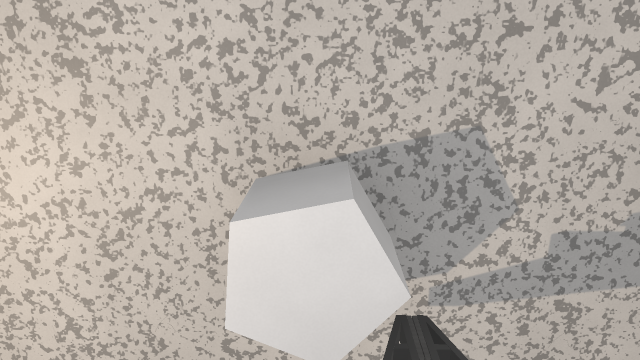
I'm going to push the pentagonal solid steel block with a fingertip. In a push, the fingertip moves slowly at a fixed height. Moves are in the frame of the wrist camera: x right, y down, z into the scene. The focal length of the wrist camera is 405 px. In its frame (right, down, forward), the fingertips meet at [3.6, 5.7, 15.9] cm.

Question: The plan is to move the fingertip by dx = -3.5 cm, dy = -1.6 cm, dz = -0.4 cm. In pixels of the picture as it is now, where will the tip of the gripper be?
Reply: [321, 287]

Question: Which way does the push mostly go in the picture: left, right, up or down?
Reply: left

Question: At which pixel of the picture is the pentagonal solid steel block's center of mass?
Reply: [312, 253]

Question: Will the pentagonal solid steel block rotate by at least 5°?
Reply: Yes

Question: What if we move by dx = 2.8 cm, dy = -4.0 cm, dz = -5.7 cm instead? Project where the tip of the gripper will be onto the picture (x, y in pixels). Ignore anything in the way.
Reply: [571, 249]
